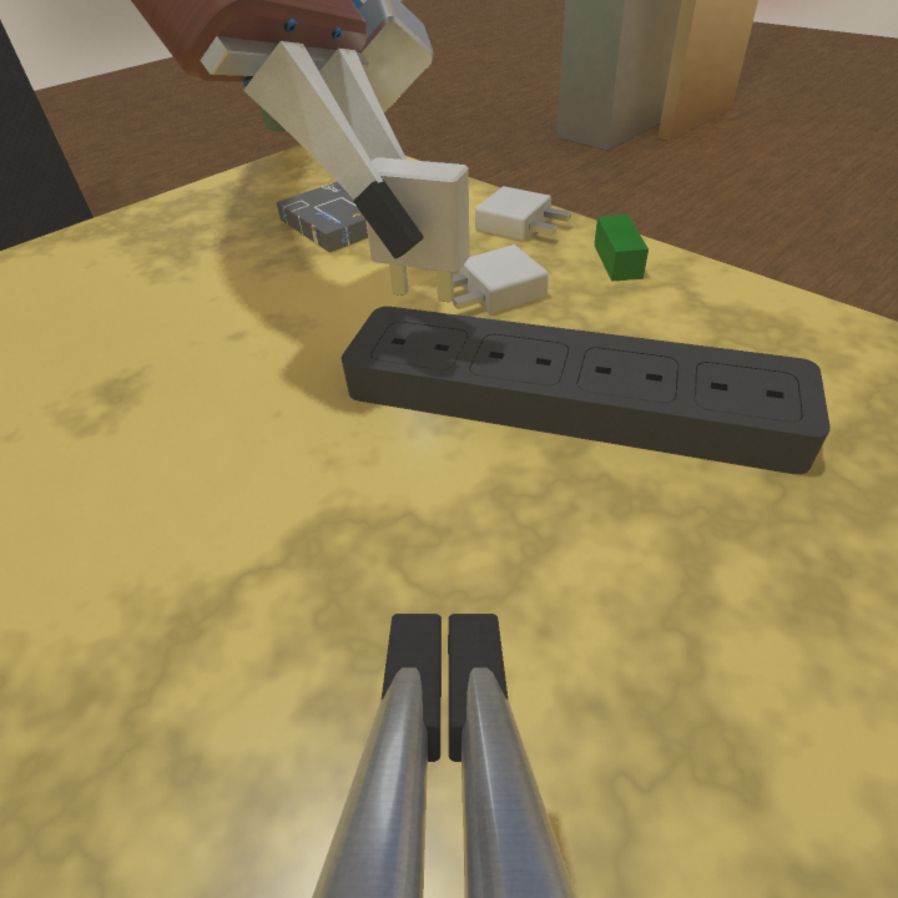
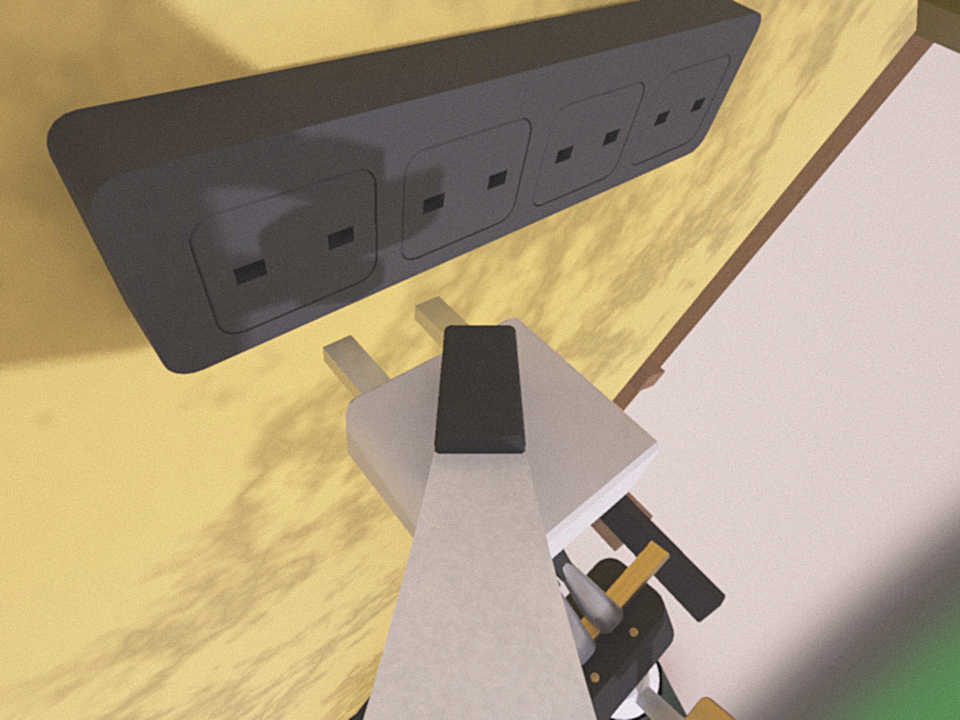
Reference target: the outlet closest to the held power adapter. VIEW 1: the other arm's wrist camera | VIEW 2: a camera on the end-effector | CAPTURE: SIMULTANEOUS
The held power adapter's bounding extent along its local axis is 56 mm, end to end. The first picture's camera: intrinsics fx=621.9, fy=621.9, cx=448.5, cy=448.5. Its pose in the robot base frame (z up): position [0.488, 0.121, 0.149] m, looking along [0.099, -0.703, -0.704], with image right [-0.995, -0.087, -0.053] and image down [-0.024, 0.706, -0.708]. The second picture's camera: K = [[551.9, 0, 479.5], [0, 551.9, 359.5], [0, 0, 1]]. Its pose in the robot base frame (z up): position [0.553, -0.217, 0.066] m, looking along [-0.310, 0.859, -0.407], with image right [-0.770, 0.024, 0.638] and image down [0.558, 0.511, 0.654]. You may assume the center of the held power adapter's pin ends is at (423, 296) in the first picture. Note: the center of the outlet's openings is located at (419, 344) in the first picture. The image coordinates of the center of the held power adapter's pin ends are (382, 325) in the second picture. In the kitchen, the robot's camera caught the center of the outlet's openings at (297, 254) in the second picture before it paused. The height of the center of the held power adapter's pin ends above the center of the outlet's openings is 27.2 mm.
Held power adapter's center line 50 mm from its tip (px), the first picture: (414, 182)
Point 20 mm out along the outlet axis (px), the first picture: (416, 308)
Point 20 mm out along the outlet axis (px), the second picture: (346, 309)
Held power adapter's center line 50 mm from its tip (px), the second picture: (550, 503)
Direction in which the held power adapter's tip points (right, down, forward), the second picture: [-0.65, -0.63, 0.43]
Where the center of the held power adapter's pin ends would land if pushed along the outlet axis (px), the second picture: (315, 250)
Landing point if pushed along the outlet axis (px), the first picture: (427, 346)
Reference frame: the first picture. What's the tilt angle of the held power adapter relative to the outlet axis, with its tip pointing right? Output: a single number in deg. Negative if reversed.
-1
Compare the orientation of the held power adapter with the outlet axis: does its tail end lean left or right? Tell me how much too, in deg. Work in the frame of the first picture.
Right, 1°
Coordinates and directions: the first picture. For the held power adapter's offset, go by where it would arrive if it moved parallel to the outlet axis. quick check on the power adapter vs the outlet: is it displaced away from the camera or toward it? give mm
toward the camera, 2.4 mm
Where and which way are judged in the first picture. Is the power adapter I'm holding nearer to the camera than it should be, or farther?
It's nearer than it should be.
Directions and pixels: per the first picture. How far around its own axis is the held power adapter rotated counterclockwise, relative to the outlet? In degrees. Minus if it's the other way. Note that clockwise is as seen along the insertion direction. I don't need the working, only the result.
-3
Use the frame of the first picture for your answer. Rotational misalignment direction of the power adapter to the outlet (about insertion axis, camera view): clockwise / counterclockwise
clockwise
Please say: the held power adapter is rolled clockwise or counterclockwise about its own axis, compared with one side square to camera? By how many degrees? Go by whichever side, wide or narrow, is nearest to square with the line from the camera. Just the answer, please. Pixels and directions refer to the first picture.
Clockwise, 24°
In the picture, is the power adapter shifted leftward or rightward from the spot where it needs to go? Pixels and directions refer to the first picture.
It's shifted rightward.
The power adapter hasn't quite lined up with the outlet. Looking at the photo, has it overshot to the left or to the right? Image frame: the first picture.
It has overshot to the right.
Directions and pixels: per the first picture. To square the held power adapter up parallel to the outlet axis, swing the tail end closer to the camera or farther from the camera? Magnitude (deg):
Closer, 2°
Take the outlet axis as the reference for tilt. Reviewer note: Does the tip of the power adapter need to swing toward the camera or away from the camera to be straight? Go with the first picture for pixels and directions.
The tip needs to swing 2° away from the camera.
